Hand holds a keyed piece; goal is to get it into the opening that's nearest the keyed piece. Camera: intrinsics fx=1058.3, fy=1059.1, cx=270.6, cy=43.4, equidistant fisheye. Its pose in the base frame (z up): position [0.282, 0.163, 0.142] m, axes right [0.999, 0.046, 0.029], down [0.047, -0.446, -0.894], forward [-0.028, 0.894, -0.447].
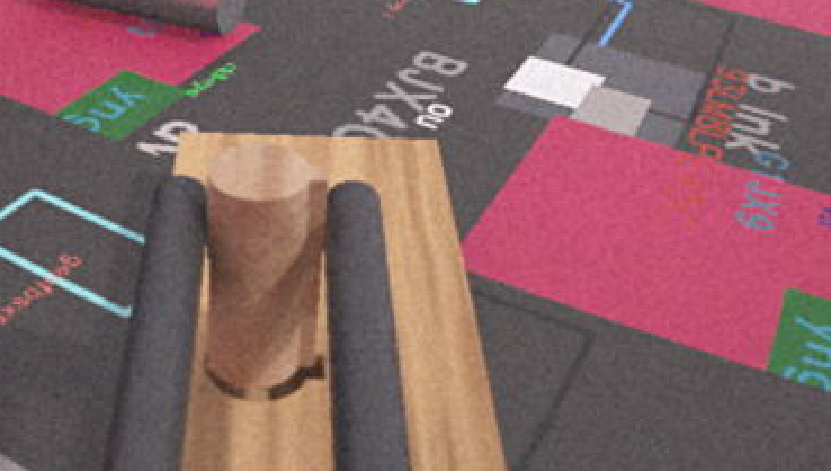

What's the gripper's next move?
It's lined up and straight, so guide it straight in.
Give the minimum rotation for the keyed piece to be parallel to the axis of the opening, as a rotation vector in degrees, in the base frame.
[0, 0, 0]
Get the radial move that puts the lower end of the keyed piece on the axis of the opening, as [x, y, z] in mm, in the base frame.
[0.7, 0.3, 0.0]
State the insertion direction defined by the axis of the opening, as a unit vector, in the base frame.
[0.00, 0.00, -1.00]
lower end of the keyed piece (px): [253, 356]
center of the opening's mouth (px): [257, 363]
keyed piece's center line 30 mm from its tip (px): [257, 215]
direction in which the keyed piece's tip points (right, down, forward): [-0.03, 0.89, 0.45]
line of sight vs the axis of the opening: 46.1°
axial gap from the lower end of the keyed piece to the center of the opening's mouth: 2.0 mm
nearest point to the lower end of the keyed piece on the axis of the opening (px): [258, 355]
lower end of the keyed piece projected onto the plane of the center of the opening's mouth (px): [253, 364]
